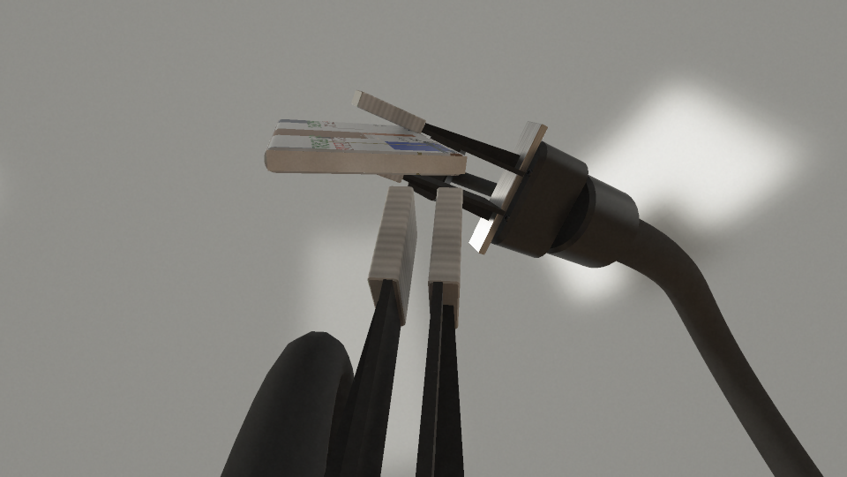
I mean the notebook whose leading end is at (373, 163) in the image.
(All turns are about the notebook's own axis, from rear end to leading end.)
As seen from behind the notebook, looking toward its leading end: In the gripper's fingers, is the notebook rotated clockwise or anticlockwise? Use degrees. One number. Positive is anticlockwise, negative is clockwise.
-19
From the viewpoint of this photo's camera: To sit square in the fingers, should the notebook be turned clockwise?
Yes
